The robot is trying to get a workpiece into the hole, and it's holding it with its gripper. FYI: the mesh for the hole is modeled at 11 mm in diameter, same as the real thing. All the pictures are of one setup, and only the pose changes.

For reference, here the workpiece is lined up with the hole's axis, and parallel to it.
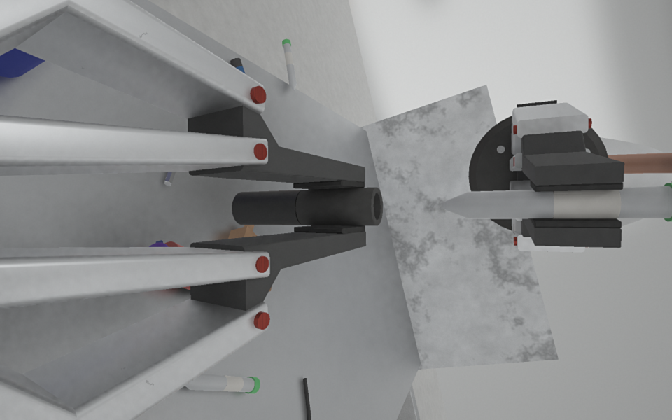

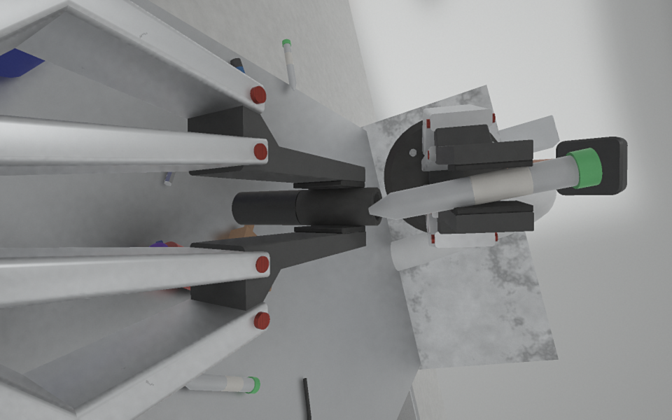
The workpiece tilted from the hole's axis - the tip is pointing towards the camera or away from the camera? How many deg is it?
8 degrees towards
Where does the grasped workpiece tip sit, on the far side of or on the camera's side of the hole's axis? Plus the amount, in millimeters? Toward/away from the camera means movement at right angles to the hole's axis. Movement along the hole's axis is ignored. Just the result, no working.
15 mm to the camera's side
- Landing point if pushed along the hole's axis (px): (366, 211)

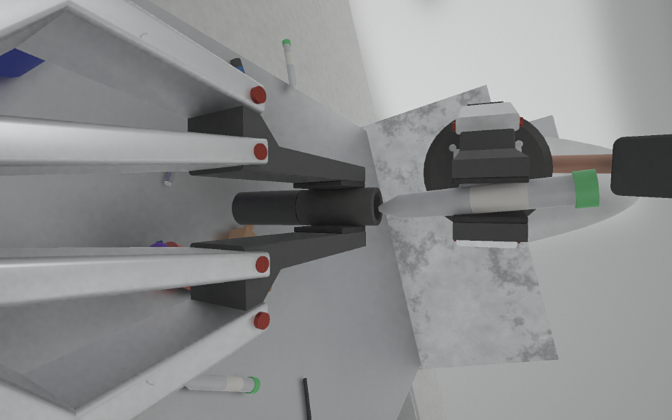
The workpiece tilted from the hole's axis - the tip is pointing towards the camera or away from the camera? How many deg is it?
6 degrees away
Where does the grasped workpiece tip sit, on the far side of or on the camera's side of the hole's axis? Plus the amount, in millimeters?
1 mm to the far side
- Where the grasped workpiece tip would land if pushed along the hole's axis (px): (378, 208)

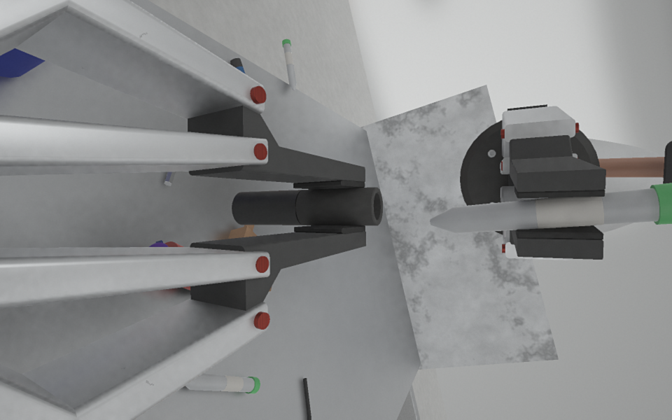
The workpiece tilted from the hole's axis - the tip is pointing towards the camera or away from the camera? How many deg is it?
6 degrees away
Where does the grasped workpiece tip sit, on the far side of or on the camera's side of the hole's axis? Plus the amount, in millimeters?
1 mm to the far side
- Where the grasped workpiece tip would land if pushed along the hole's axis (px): (378, 221)

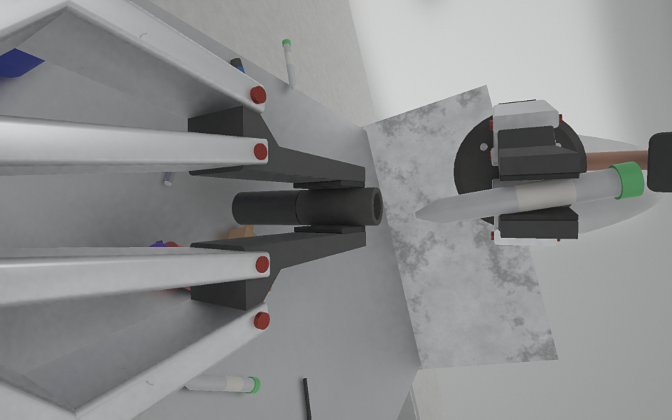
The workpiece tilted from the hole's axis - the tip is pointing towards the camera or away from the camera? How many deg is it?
6 degrees towards
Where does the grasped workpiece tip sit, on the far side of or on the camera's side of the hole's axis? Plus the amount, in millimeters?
1 mm to the far side
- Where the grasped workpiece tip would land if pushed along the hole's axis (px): (378, 215)

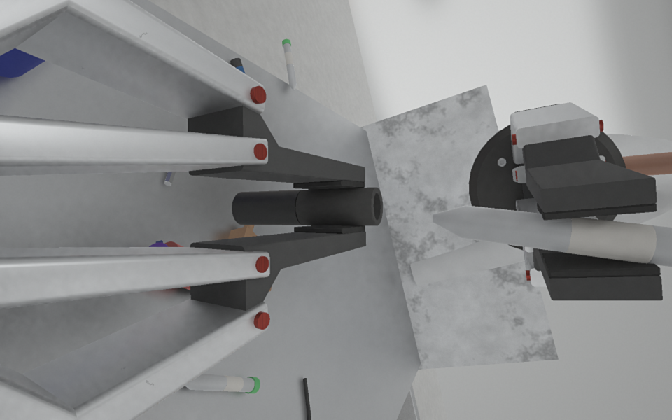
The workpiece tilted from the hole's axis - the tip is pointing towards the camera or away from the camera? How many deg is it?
2 degrees towards
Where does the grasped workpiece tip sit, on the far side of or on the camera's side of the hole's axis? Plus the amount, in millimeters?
28 mm to the camera's side
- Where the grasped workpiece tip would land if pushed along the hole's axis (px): (354, 218)

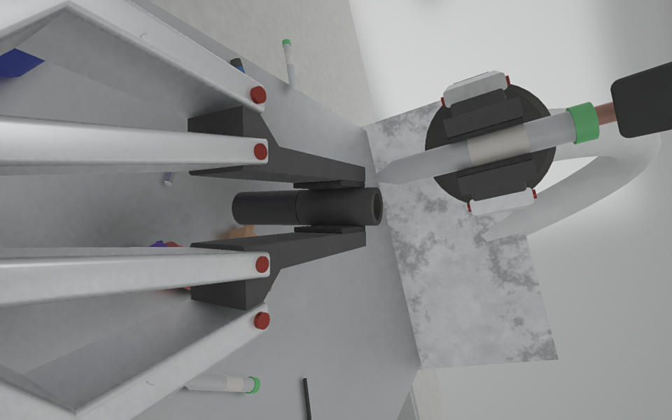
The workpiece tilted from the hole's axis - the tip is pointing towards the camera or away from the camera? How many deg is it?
0 degrees
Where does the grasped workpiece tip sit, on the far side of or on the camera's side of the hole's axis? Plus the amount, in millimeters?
5 mm to the camera's side
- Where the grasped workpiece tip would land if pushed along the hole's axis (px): (373, 178)

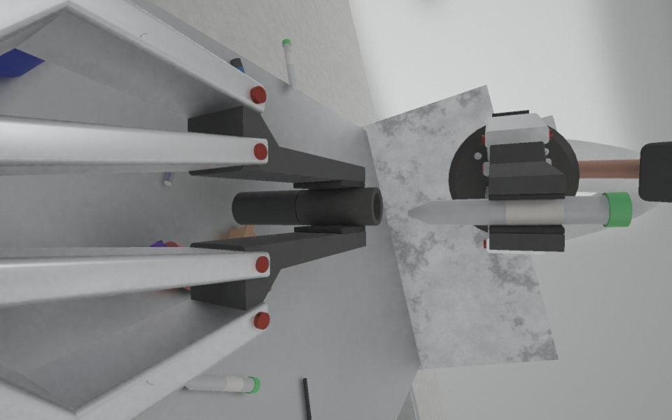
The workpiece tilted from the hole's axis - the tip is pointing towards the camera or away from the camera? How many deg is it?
2 degrees towards
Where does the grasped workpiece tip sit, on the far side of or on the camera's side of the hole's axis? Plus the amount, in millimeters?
6 mm to the far side
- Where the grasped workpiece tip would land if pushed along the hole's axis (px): (381, 213)
